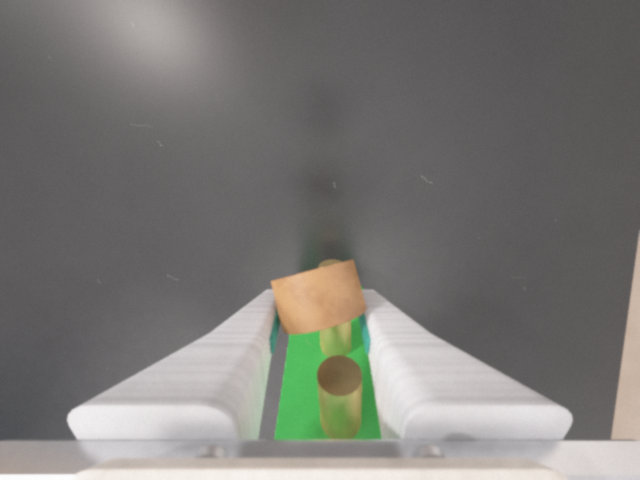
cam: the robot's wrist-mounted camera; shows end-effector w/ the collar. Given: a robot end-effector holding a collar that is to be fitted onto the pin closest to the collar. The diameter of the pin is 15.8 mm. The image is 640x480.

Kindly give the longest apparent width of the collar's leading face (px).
87 px
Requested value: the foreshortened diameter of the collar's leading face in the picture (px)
18 px
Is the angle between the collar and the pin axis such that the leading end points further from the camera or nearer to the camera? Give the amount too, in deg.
nearer, 31 deg
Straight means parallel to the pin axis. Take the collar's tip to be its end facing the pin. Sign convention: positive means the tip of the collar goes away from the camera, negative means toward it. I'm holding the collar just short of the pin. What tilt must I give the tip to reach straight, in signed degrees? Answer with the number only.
31
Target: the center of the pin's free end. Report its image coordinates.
[339, 374]
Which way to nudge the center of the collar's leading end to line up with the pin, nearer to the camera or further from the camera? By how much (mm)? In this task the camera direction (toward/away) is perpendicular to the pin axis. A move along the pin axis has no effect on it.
nearer, 7.6 mm
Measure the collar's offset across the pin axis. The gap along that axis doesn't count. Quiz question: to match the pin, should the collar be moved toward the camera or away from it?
Toward it
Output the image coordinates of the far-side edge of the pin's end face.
[338, 355]
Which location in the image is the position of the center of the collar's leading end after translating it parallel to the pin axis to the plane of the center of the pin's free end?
[327, 356]
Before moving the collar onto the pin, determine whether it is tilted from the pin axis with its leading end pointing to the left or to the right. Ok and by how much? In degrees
right, 12 deg
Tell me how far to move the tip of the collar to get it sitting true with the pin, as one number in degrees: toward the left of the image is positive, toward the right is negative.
12°
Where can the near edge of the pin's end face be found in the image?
[340, 396]
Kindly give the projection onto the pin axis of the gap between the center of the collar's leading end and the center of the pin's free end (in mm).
18.4 mm
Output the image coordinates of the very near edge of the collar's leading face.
[317, 331]
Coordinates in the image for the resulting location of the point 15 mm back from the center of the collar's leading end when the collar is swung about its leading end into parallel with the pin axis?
[322, 282]
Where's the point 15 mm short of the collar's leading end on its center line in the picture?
[314, 276]
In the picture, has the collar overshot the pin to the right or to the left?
It has overshot to the left.
